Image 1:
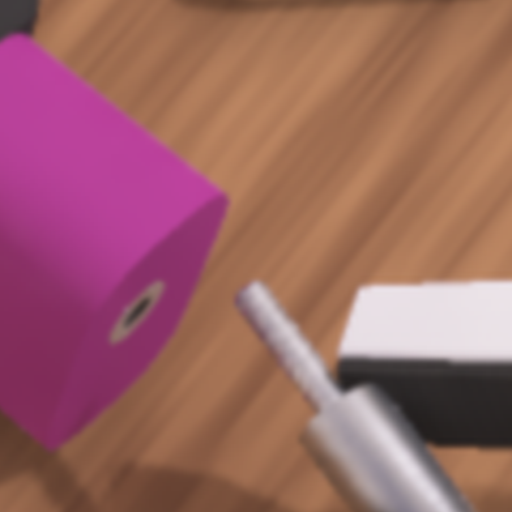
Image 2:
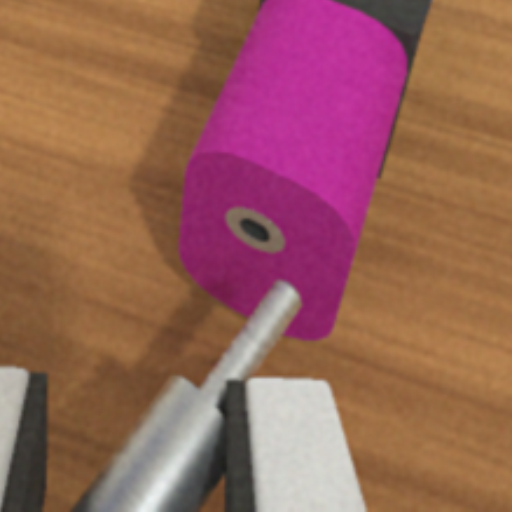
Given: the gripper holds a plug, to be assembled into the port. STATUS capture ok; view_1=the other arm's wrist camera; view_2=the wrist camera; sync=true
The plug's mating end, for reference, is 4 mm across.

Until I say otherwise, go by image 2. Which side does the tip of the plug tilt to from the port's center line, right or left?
Right
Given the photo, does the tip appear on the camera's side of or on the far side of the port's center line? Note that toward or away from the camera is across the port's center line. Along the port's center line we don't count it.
Camera's side
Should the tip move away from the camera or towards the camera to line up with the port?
Away
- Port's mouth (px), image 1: (136, 312)
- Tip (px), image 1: (246, 290)
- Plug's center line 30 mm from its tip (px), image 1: (404, 500)
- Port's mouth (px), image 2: (255, 229)
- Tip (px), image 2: (290, 290)
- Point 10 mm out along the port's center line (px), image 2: (228, 299)
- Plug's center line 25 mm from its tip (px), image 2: (163, 471)
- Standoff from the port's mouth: 8.1 mm
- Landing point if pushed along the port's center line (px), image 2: (310, 231)
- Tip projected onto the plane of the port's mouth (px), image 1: (191, 245)
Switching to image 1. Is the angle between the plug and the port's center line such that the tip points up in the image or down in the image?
Up
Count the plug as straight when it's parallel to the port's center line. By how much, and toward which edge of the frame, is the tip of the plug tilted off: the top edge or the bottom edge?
13.1° toward the top edge
